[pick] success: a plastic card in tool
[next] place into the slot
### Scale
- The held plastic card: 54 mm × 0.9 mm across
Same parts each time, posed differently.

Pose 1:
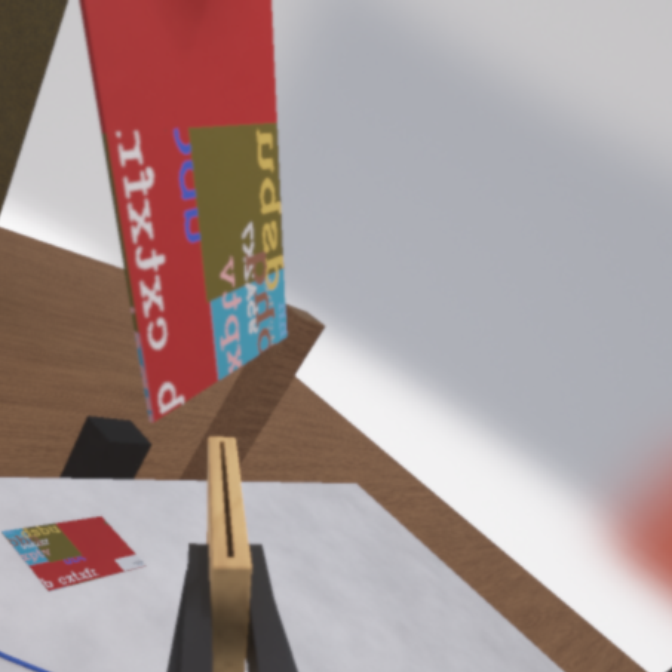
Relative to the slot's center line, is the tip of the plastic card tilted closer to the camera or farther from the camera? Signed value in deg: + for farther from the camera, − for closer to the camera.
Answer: 0
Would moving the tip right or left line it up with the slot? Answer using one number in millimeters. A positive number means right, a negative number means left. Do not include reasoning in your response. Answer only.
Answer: 0.1
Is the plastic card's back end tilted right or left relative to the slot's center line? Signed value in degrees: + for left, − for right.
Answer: 7

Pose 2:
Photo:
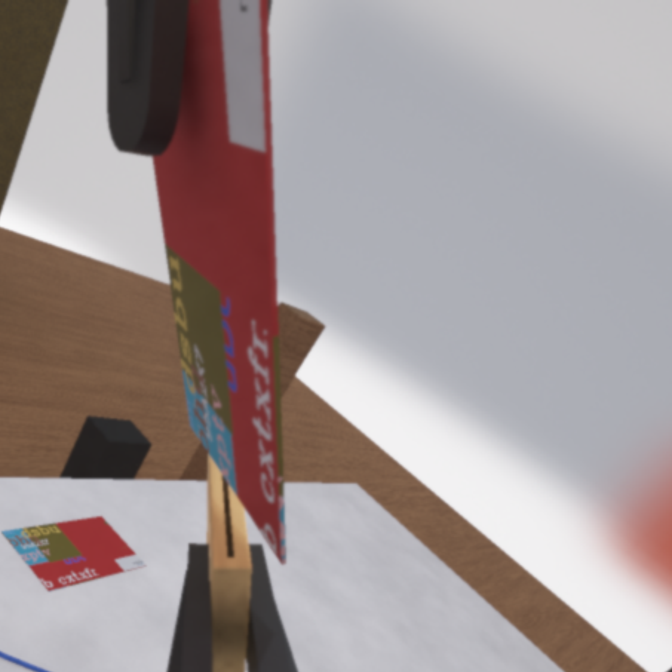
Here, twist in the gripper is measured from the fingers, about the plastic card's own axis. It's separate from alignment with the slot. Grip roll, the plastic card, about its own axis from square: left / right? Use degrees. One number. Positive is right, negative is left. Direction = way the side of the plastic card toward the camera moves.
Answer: -15
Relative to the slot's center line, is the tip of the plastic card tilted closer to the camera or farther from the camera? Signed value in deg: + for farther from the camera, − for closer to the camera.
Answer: 9
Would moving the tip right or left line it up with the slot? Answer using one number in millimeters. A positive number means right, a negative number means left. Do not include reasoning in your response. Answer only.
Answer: -1.1
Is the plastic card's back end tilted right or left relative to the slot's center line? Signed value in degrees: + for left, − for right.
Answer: 6

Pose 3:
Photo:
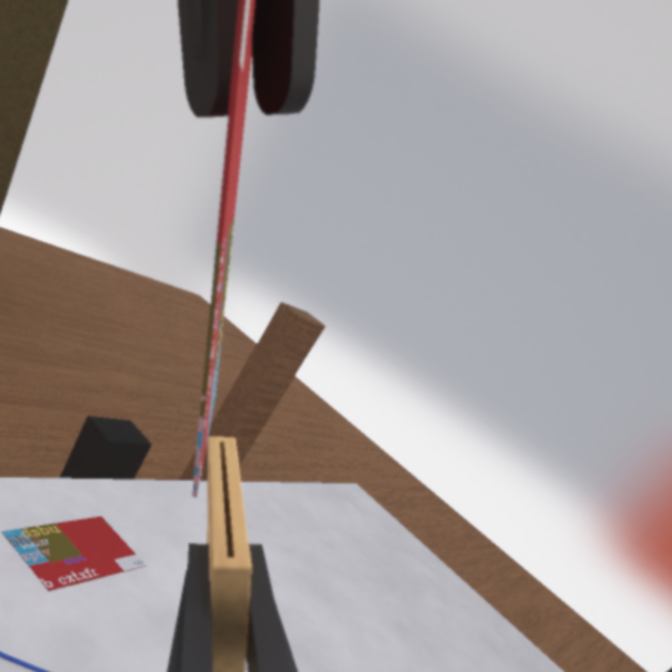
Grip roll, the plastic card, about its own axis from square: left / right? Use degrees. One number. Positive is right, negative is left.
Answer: -32
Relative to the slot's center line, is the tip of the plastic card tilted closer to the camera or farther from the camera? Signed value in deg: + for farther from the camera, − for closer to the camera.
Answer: 0
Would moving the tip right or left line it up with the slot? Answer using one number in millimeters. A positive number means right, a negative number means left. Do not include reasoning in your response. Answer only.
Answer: 4.7
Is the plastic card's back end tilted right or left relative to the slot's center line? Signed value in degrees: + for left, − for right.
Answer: -5

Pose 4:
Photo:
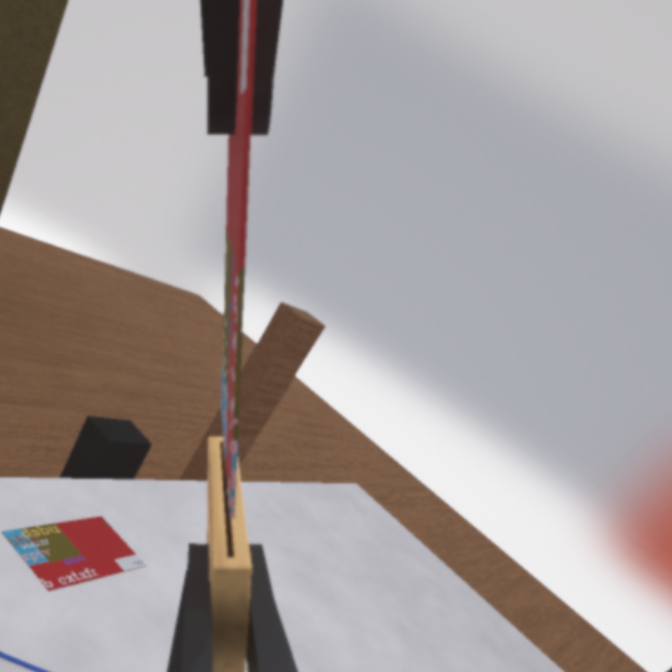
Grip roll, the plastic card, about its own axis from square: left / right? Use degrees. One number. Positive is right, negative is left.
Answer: 0
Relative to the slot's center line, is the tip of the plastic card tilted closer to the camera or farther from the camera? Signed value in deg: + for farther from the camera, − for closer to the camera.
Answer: 0
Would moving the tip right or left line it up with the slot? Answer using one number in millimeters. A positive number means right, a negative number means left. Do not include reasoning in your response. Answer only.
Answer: 0.0
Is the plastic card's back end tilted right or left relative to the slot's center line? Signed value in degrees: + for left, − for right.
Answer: 0

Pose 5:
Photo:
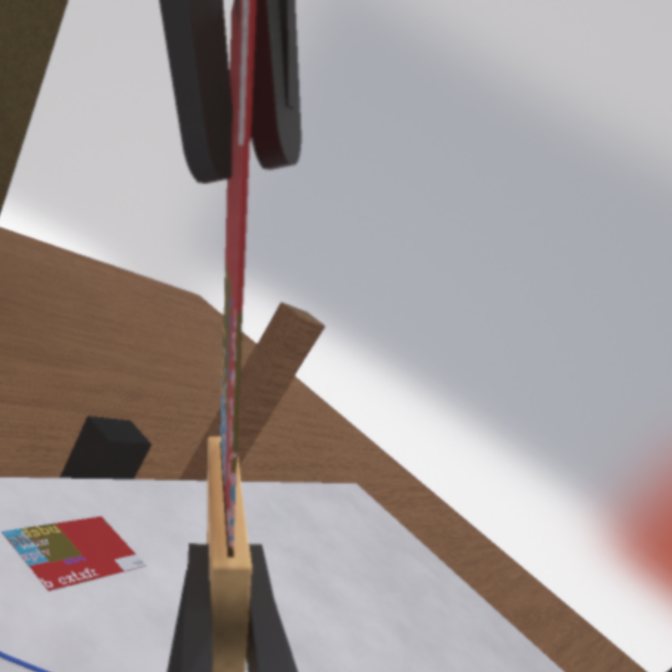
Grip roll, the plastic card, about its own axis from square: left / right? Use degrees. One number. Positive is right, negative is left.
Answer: 26
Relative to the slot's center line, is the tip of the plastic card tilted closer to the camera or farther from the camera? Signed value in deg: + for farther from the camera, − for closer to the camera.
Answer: 0
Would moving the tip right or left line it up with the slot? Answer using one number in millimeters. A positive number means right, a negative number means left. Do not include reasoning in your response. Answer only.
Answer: 0.0
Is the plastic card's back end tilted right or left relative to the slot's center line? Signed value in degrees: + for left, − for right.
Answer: 0

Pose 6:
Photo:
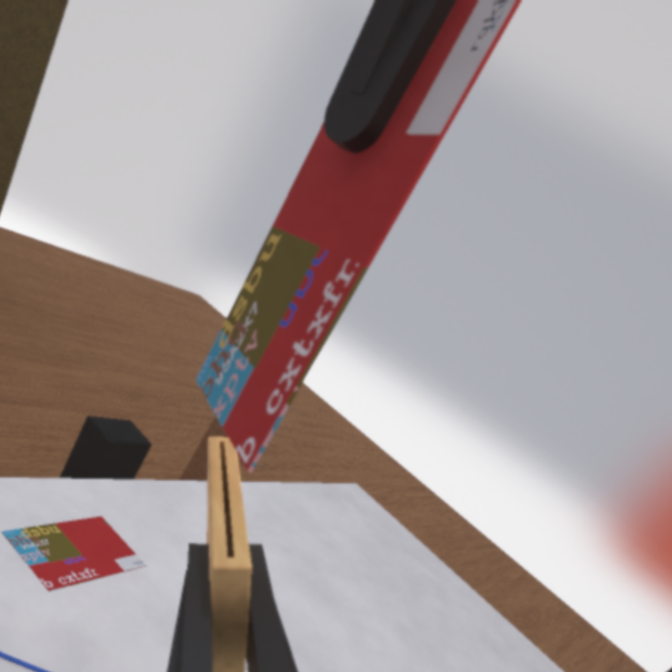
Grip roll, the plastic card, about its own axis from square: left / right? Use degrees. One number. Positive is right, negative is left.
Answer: -24
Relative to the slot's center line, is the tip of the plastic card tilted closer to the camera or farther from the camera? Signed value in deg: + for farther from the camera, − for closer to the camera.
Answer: -5
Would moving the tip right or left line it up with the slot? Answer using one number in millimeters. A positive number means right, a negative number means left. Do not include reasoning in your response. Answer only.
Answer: 2.0
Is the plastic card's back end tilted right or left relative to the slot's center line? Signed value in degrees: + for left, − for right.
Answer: -26

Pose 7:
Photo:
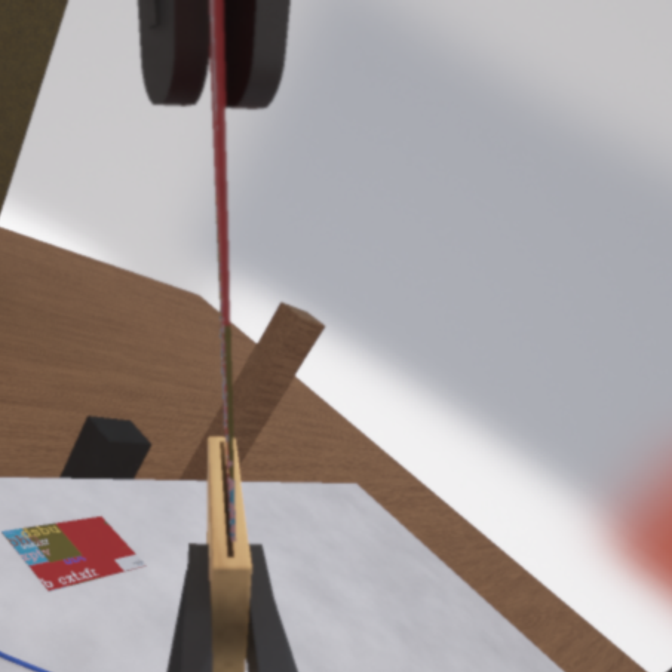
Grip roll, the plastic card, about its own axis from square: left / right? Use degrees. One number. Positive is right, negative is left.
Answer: -23
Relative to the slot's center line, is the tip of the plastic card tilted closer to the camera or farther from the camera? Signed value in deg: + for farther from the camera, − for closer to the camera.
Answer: 17
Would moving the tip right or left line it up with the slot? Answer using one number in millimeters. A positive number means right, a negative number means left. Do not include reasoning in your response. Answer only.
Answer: -0.2
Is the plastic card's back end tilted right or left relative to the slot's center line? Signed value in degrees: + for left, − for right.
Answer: 3
